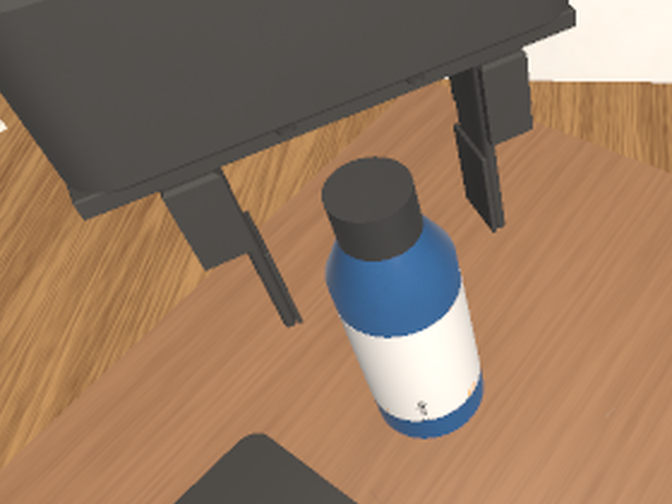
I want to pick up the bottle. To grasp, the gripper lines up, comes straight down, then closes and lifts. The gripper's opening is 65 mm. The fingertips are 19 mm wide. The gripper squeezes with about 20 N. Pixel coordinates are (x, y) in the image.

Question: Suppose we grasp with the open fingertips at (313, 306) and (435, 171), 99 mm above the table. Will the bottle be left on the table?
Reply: No
